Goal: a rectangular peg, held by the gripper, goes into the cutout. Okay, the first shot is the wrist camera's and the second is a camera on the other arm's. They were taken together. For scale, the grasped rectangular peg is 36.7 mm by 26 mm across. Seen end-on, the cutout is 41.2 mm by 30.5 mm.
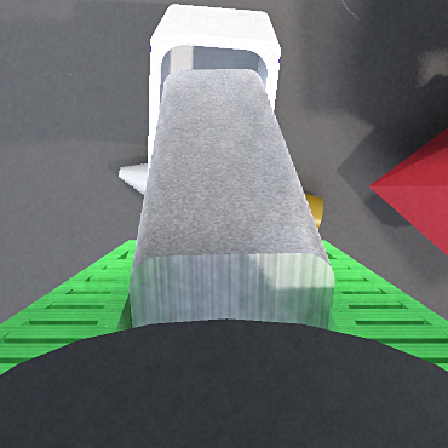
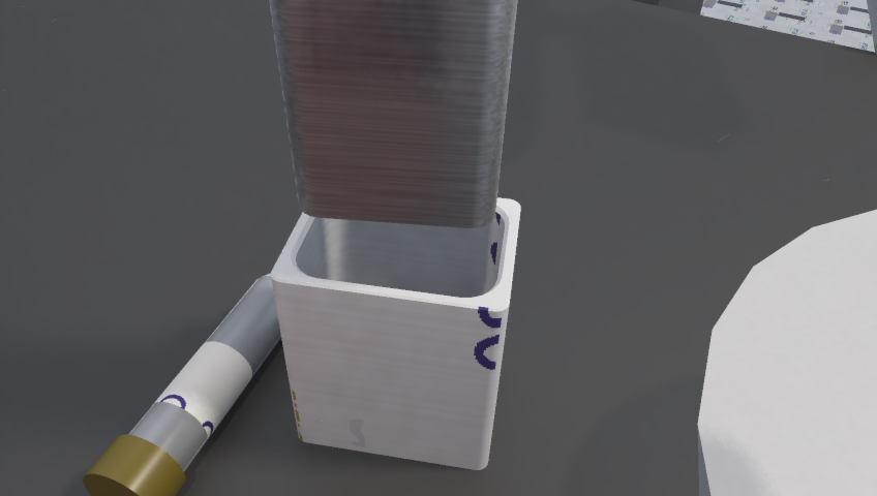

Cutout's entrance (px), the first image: (210, 119)
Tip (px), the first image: (214, 137)
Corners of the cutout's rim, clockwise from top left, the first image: (161, 43), (270, 52), (255, 187), (157, 179)
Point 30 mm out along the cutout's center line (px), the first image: (208, 156)
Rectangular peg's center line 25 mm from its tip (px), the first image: (216, 172)
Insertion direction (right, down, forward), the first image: [0.00, -0.48, 0.88]
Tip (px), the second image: (402, 180)
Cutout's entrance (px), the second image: (404, 236)
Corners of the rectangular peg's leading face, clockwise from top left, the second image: (323, 137), (497, 148), (494, 230), (293, 215)
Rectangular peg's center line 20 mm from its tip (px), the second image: (400, 88)
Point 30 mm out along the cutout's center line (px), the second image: (403, 108)
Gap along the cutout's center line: 15.0 mm
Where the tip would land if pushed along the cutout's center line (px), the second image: (402, 239)
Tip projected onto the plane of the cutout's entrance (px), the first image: (215, 119)
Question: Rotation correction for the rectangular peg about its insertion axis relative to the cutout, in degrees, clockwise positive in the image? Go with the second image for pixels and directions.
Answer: +5
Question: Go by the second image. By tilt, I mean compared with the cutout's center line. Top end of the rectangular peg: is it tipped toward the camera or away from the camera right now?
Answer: toward
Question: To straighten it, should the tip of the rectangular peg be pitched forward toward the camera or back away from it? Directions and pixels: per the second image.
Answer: The tip should be pitched forward toward the camera.
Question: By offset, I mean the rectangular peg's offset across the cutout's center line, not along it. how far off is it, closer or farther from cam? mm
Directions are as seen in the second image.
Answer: closer, 1.2 mm
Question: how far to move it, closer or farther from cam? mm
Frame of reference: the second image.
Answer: farther, 1.2 mm
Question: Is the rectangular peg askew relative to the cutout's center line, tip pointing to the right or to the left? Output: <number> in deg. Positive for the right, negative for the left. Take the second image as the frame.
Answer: 0
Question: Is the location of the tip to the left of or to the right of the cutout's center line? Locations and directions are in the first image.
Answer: Right
